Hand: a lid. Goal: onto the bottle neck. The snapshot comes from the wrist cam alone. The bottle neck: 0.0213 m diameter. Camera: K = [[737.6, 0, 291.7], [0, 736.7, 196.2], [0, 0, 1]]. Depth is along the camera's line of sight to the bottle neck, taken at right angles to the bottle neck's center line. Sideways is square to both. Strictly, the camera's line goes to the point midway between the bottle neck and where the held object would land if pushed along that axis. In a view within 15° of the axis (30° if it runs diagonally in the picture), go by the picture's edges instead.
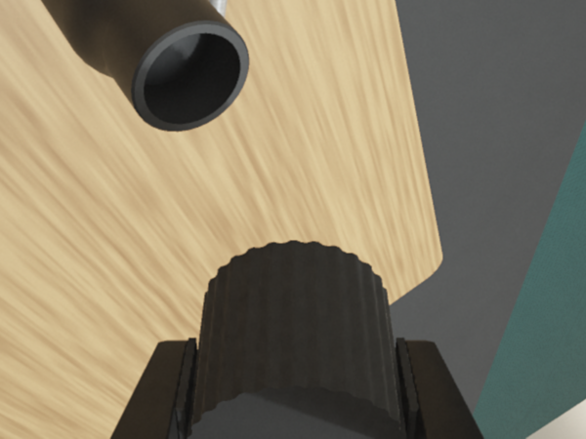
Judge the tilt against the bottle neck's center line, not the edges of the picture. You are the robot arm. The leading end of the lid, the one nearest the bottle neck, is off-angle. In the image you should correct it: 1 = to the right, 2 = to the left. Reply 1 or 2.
2

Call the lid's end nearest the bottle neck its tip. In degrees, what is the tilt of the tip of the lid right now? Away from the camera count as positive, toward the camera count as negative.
+19°

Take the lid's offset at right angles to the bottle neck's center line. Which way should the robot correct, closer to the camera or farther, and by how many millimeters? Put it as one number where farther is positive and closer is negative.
-17.7 mm

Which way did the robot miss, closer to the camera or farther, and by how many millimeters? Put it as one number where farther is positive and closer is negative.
+17.7 mm

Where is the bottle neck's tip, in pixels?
[193, 80]

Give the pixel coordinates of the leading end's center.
[296, 306]

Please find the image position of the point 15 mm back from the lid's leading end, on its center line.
[296, 388]

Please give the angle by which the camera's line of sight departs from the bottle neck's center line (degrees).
43

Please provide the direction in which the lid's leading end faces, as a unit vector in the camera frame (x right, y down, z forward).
[0.00, -0.65, 0.76]

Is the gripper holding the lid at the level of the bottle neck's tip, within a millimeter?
no

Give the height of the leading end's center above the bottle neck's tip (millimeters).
35.1

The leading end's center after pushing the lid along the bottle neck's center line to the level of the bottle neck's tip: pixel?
[197, 168]

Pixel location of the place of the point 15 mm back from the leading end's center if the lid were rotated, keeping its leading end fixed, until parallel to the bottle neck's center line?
[350, 382]

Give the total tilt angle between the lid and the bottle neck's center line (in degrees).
31
